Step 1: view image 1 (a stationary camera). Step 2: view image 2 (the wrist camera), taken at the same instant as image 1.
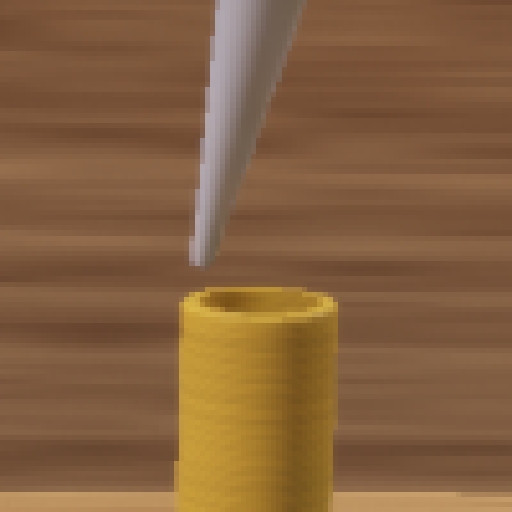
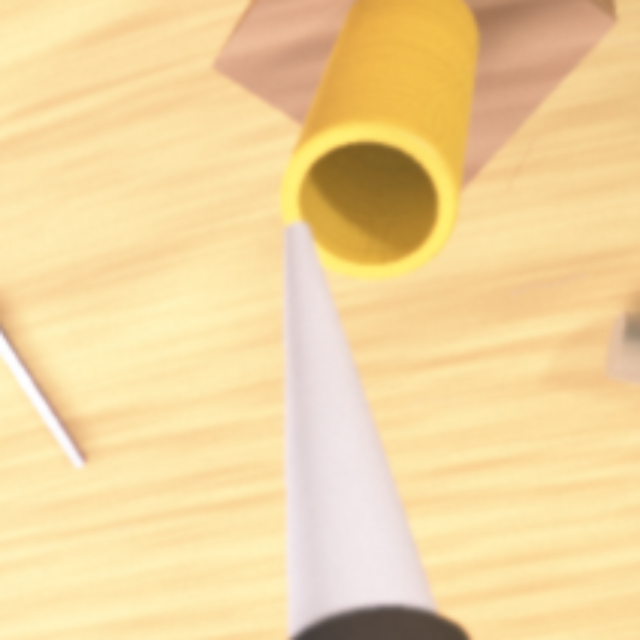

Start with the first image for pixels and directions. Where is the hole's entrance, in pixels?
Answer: (259, 301)
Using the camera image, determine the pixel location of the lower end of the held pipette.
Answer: (202, 262)
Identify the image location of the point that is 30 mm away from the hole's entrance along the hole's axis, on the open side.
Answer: (267, 7)
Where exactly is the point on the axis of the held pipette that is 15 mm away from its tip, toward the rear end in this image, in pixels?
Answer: (230, 135)
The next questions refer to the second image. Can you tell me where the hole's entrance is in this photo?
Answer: (368, 204)
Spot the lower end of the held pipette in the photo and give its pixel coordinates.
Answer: (296, 231)
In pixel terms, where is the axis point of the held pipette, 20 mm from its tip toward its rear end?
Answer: (324, 397)
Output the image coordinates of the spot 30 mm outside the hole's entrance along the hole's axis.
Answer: (325, 380)
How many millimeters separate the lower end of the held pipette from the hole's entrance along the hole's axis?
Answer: 3.9 mm
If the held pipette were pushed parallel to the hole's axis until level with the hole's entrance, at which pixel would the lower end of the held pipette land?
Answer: (302, 212)
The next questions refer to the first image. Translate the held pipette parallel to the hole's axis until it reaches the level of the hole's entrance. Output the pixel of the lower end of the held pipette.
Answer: (201, 299)
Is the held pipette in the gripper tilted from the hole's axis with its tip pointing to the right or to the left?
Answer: Left
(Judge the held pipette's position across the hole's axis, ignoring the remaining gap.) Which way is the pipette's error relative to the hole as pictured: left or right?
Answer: Left
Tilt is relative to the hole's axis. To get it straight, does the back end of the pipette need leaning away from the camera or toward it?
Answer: Away from the camera
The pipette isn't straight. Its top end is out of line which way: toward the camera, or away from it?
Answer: toward
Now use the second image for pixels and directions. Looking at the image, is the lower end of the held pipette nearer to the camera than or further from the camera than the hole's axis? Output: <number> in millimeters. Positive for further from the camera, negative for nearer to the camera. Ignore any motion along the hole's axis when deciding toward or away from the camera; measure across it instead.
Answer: 2.5
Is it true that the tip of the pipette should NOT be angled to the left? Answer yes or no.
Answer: yes
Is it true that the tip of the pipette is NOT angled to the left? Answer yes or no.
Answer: no
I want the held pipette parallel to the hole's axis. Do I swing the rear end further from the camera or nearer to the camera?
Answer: Nearer
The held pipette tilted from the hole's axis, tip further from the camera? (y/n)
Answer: No
